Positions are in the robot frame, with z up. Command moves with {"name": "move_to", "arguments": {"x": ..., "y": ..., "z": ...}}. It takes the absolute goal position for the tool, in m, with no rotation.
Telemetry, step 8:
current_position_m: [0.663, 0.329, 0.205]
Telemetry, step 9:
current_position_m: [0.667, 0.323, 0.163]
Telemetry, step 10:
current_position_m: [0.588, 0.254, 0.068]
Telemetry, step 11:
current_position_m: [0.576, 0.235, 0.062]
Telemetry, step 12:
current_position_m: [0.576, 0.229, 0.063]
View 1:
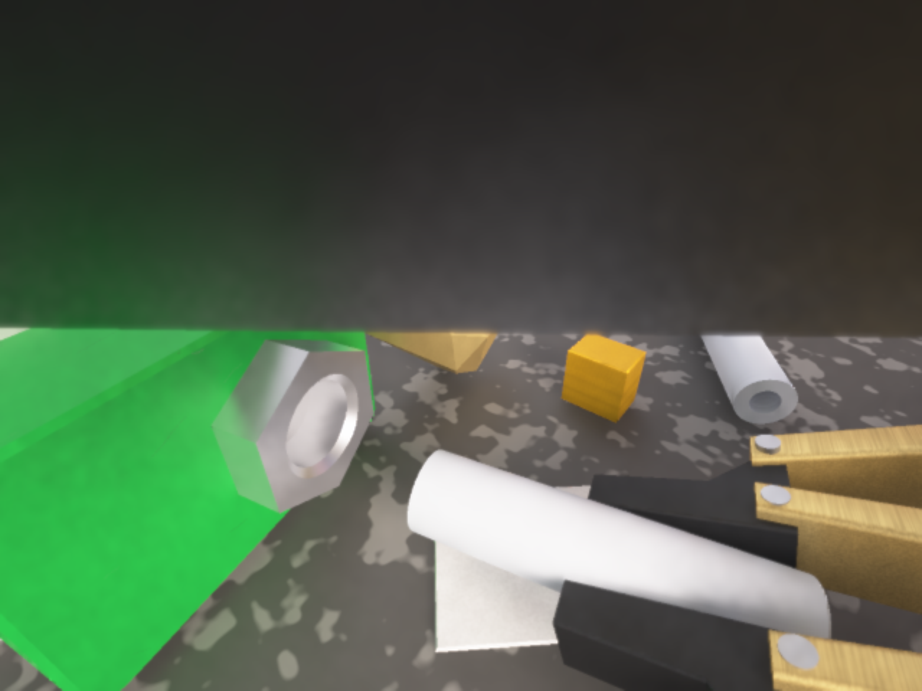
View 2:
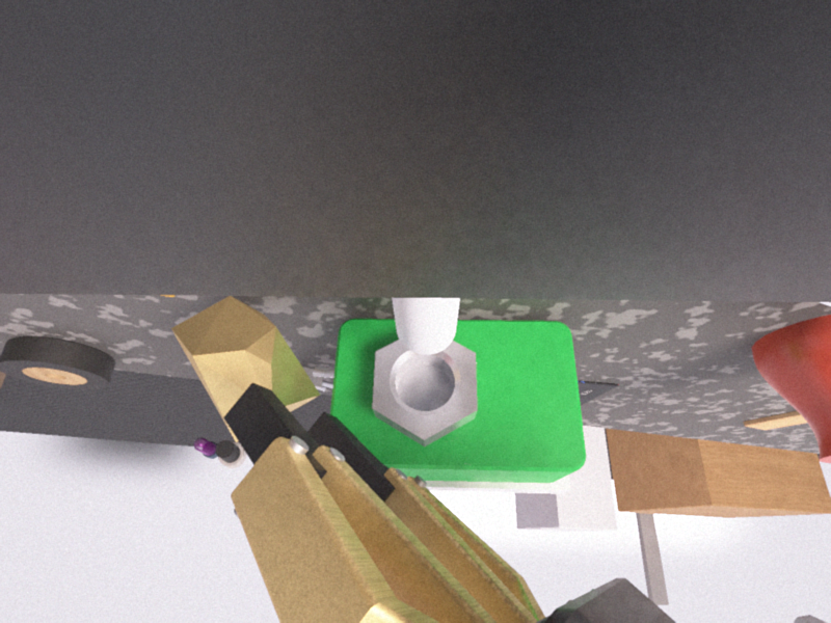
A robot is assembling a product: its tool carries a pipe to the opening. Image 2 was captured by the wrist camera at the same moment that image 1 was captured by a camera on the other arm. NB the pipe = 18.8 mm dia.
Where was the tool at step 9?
[0.667, 0.323, 0.163]
